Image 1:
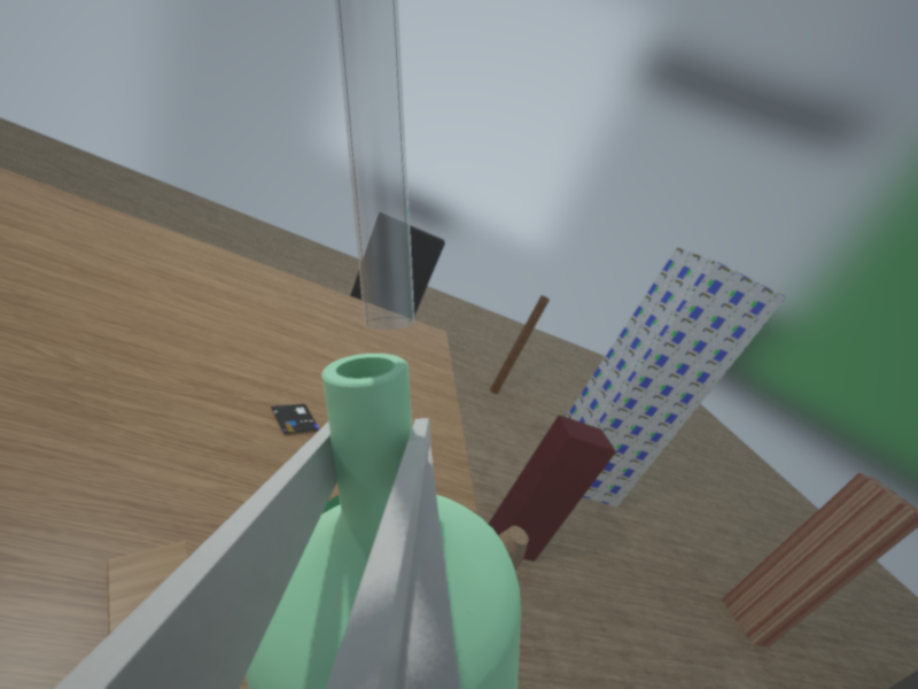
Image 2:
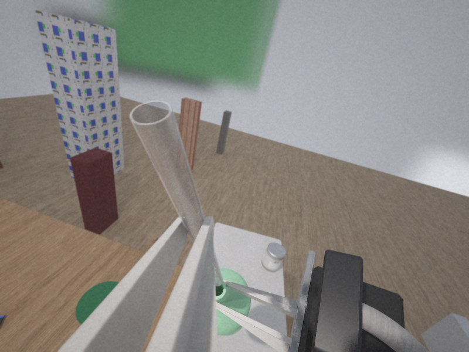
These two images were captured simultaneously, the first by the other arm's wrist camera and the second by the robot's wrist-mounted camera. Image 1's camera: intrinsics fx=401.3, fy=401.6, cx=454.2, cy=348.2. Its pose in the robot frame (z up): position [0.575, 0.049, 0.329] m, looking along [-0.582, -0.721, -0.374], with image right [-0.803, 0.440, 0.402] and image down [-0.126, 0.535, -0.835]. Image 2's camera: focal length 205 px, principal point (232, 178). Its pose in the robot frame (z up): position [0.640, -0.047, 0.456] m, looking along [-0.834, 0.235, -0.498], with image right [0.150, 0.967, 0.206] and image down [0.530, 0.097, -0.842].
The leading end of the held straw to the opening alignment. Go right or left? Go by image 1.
Left

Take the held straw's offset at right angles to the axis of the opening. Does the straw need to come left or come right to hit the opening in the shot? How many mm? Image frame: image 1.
Left, 5 mm

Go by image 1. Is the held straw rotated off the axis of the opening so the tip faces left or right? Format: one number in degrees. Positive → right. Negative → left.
0
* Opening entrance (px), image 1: (365, 367)
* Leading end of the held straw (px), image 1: (389, 323)
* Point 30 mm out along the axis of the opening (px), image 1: (347, 194)
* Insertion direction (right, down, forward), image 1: [0.02, 0.94, 0.33]
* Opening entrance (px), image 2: (217, 288)
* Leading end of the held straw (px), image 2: (217, 280)
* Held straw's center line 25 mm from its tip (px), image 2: (214, 272)
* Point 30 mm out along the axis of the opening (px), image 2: (213, 280)
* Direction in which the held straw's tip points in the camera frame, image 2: [0.03, 0.62, 0.78]
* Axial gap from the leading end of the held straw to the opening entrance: 8 mm
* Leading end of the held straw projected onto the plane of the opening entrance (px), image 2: (218, 282)
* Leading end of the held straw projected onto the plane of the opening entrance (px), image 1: (393, 364)
